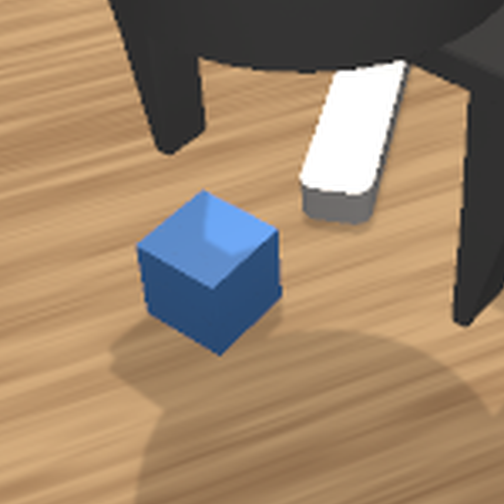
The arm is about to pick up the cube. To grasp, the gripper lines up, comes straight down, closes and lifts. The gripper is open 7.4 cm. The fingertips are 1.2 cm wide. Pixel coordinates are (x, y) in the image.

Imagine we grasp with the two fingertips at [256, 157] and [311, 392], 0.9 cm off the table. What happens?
A finger catches its edge, and pushes it aside.
